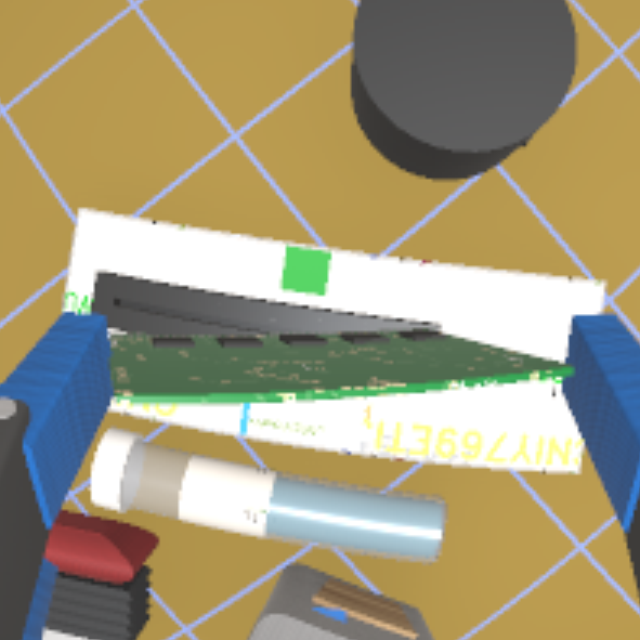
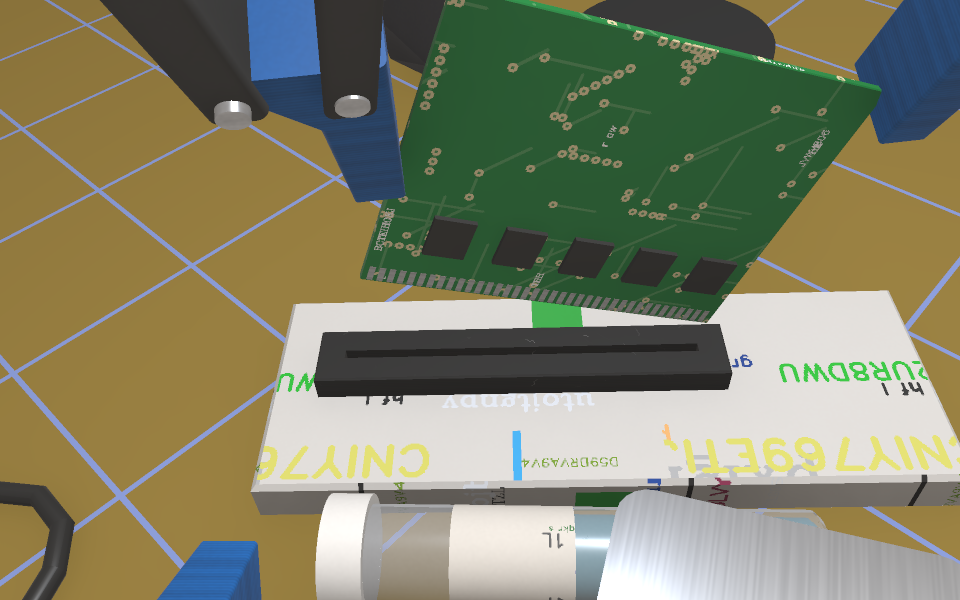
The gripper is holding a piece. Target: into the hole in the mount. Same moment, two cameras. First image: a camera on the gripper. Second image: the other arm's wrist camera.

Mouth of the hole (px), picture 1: (260, 328)
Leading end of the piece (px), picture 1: (273, 336)
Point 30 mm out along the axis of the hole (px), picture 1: (243, 336)
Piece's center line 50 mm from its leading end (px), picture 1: (346, 377)
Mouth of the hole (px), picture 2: (520, 350)
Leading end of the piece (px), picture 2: (544, 300)
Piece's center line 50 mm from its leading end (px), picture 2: (652, 105)
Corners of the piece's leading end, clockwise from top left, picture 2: (368, 274), (697, 317), (699, 322), (368, 280)
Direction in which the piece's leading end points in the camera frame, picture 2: [-0.31, 0.65, 0.69]
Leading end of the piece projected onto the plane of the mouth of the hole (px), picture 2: (543, 351)
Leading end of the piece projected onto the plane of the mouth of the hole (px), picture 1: (279, 332)
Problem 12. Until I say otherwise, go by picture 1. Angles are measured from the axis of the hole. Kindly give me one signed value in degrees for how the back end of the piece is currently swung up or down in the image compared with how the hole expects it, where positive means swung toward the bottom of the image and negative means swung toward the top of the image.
+4°
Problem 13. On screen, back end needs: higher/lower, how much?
Higher, 4°
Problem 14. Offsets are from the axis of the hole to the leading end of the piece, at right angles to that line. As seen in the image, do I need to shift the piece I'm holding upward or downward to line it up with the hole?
upward
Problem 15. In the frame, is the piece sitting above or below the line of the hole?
Below
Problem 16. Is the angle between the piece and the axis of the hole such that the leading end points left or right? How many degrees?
Left, 20 degrees
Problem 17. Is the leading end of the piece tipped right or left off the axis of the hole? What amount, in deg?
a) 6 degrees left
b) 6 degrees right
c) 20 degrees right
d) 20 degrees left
d
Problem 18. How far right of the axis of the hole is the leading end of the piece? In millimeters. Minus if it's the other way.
5.0
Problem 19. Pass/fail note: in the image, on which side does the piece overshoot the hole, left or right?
Right
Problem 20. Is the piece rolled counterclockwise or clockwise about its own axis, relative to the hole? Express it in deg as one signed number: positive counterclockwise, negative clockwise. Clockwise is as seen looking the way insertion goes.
8
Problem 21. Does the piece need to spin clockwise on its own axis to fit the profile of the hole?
Yes
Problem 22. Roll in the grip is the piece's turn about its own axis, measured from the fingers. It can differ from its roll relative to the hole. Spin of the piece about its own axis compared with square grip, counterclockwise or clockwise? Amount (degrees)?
Clockwise, 1 degree
